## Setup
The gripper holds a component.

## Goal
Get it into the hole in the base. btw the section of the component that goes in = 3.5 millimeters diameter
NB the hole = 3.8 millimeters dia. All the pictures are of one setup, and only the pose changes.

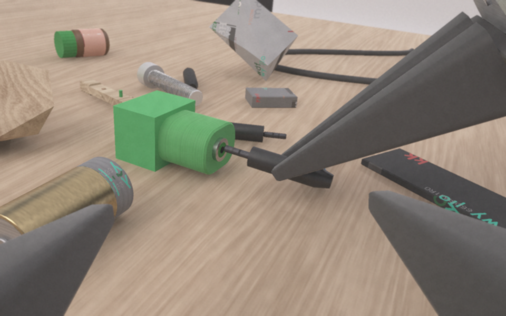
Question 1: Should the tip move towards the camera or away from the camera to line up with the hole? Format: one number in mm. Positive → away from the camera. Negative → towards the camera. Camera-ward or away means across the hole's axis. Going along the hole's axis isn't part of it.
0.7

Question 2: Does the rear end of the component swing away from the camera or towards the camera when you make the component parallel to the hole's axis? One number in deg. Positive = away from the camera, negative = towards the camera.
-8.8

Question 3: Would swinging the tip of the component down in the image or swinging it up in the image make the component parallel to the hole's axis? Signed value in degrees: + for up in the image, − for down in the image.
-0.7
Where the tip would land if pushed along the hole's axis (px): (222,147)

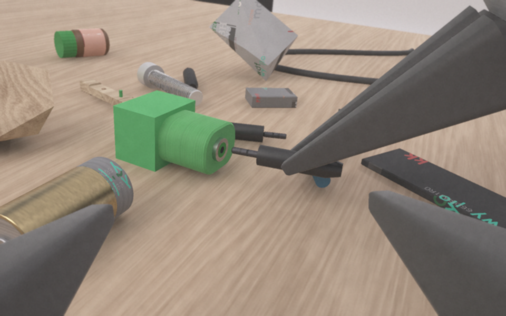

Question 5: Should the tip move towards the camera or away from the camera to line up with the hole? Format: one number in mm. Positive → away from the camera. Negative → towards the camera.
-2.5

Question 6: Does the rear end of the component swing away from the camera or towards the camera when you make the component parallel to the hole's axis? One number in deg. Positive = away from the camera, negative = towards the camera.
-9.2

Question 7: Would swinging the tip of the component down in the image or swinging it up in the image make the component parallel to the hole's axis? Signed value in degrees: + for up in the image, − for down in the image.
6.0
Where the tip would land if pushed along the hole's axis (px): (225,147)

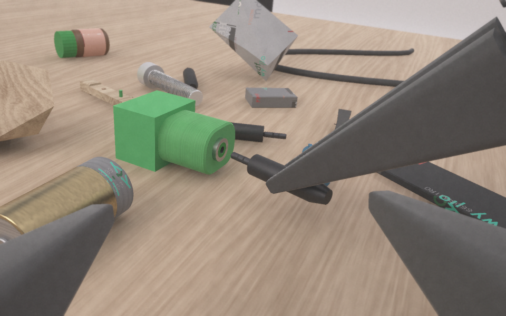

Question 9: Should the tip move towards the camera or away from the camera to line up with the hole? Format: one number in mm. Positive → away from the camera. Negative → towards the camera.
3.5

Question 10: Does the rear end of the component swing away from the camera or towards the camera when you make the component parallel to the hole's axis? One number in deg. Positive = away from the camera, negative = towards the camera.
12.7

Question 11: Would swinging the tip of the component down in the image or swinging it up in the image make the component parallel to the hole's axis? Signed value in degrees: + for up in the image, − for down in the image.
-5.5
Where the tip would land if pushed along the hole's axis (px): (218,150)

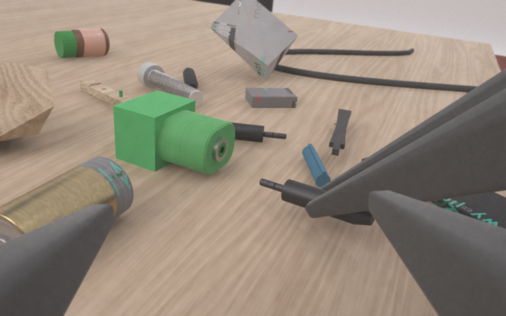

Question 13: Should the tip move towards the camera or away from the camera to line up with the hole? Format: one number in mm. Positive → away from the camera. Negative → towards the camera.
2.6

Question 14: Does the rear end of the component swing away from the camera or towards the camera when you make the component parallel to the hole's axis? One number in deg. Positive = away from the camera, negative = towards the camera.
6.5

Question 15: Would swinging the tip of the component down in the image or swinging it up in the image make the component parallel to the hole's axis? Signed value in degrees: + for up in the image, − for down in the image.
0.1
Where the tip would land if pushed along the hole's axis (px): (214,166)

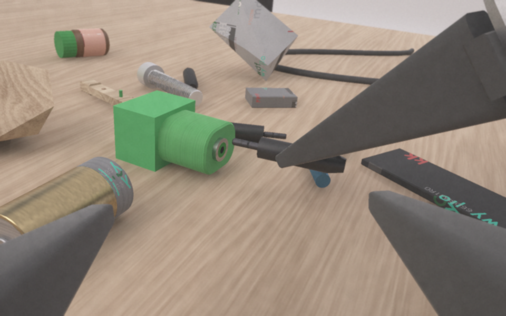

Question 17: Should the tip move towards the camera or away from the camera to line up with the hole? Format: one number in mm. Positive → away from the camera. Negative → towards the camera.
3.1

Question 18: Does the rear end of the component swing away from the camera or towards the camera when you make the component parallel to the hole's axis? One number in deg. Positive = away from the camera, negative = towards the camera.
-8.0

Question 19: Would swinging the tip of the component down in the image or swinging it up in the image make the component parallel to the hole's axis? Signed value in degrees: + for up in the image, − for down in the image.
3.8
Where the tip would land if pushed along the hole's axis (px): (222,138)

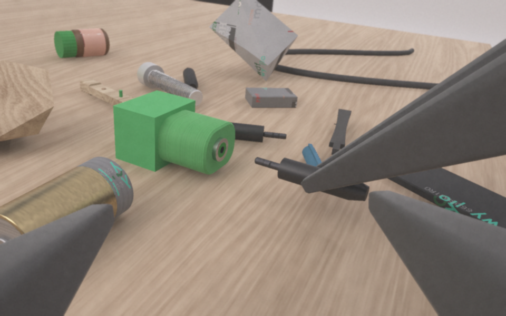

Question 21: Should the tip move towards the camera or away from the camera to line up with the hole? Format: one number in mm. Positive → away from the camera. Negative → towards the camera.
0.0

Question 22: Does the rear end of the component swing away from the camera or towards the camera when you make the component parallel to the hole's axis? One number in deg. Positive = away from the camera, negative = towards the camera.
0.0

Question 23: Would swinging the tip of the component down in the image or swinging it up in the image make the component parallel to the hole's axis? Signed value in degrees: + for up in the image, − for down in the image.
0.0
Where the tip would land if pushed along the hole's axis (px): (222,149)

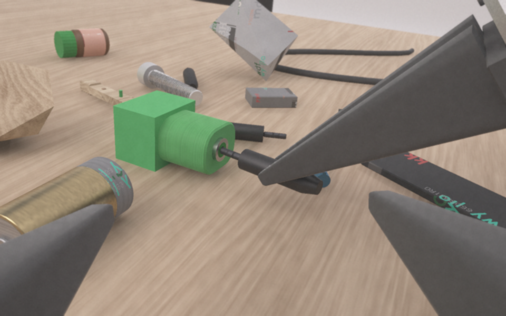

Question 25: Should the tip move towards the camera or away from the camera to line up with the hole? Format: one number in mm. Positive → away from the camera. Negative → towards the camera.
1.2

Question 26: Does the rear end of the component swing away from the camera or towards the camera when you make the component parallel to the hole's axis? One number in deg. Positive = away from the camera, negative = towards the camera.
7.2

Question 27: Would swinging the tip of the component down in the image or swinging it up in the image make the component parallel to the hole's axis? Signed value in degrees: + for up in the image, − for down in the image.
-3.4
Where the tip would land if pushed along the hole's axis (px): (220,150)

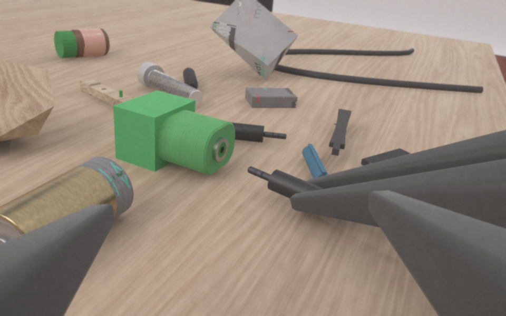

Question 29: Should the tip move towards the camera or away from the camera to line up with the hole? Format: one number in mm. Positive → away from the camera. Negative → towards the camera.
-2.0

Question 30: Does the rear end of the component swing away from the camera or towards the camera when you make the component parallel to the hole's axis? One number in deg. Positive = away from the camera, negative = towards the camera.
3.8

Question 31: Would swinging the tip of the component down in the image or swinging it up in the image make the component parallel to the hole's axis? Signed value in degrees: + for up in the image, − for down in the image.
-5.0
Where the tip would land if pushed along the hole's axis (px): (220,160)
